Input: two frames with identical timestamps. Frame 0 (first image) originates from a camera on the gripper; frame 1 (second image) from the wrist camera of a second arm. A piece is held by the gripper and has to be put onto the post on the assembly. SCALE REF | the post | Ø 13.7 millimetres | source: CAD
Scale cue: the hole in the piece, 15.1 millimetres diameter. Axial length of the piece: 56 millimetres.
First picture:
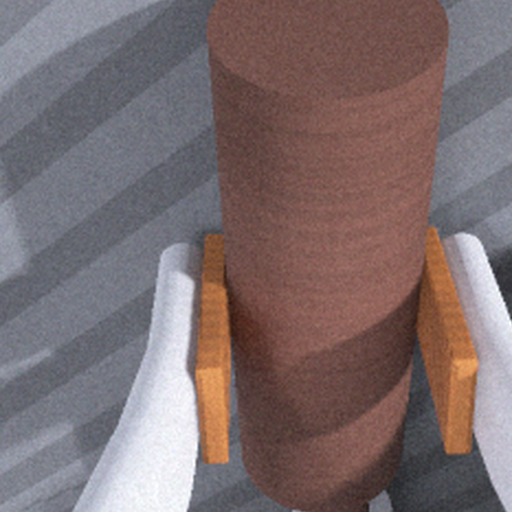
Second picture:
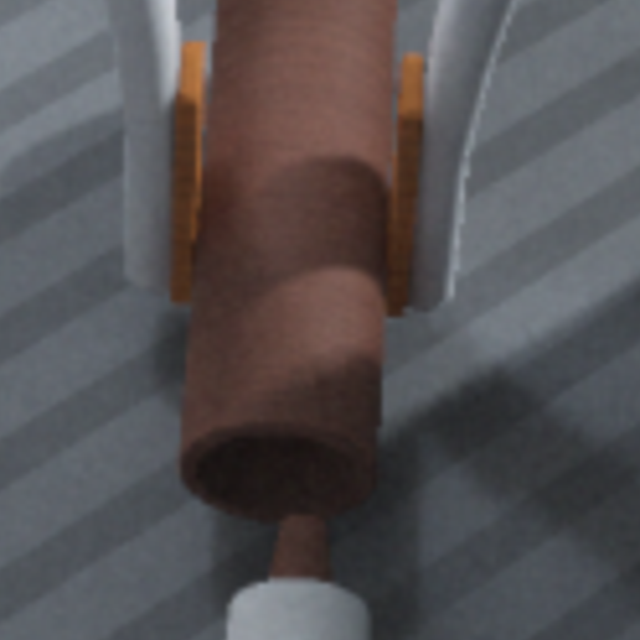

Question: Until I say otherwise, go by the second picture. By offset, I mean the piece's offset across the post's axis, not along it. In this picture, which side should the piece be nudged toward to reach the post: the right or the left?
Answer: It should be nudged toward the right.
